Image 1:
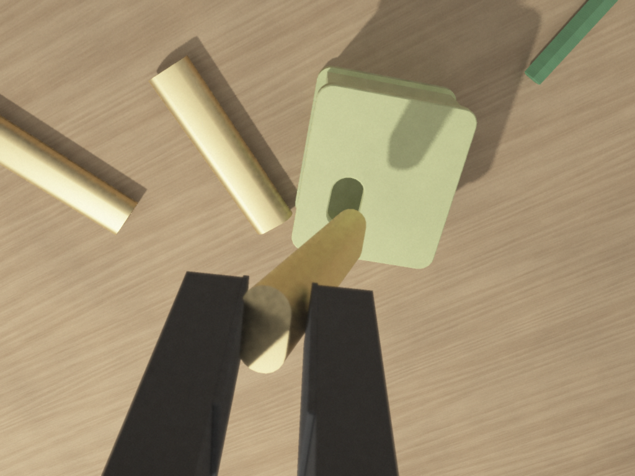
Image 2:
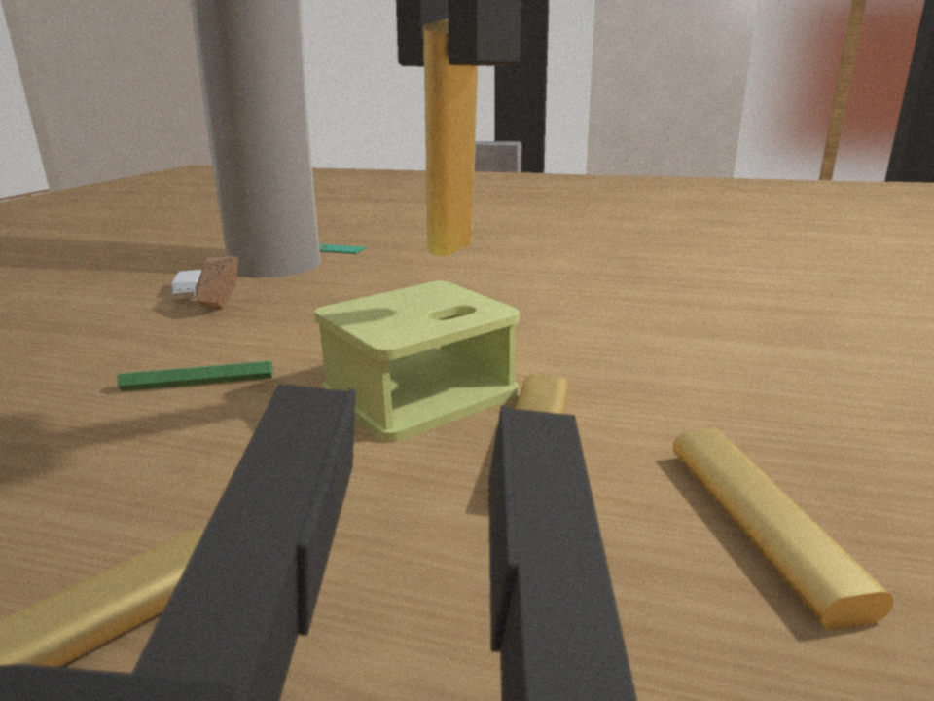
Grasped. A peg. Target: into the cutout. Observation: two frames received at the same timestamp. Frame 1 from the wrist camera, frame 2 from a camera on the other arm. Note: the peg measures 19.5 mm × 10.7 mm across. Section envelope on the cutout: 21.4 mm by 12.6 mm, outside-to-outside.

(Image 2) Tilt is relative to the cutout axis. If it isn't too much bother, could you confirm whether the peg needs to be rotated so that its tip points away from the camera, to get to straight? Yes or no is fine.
No
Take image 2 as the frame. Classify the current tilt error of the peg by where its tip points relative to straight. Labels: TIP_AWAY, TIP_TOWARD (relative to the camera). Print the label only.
TIP_AWAY
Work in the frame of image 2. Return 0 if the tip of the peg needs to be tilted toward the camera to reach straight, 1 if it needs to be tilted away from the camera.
0
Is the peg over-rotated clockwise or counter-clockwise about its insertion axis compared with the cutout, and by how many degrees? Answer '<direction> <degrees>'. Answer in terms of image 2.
counter-clockwise 3
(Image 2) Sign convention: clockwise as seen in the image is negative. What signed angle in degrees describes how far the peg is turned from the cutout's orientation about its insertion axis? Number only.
3
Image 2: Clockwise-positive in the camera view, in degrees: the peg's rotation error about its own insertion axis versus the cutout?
-3°
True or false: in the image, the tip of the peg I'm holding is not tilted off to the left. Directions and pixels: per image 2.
False
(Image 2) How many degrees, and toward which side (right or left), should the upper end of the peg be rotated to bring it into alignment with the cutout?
2° to the left
